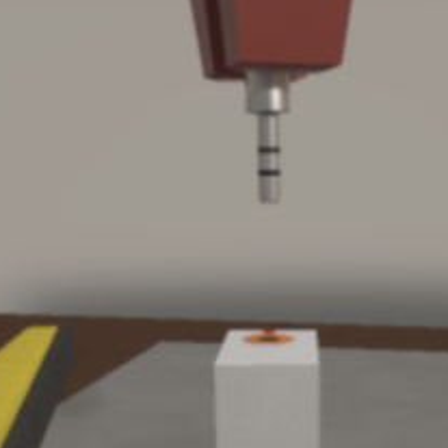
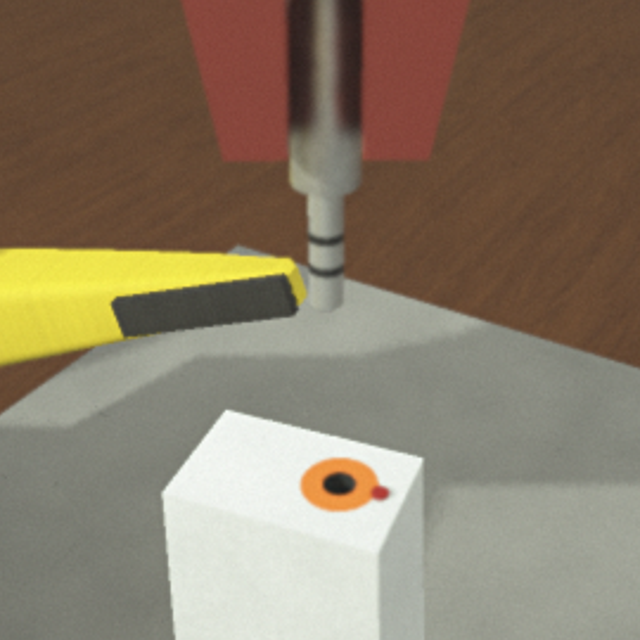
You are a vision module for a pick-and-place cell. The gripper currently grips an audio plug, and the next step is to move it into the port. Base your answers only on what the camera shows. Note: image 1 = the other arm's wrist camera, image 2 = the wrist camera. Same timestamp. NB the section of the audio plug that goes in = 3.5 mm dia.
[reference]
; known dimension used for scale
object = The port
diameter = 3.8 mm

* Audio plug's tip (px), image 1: (269, 203)
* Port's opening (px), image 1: (268, 339)
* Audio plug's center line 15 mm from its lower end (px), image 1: (267, 105)
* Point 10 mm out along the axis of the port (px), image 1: (267, 279)
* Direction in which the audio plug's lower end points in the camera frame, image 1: [0.02, 0.98, 0.17]
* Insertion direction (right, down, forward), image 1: [0.01, 0.98, 0.20]
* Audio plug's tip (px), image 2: (326, 305)
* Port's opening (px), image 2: (339, 484)
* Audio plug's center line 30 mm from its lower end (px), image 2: (325, 26)
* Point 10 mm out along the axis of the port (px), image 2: (337, 405)
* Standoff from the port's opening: 22.3 mm
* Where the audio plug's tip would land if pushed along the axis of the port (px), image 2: (332, 485)
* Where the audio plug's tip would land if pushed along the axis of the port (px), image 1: (271, 340)

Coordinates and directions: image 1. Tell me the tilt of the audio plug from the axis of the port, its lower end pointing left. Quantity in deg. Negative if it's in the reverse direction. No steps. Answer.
-1

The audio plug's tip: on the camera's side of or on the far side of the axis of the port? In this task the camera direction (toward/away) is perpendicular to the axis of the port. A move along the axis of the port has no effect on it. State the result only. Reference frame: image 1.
Camera's side

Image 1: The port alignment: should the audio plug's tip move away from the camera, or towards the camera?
Away
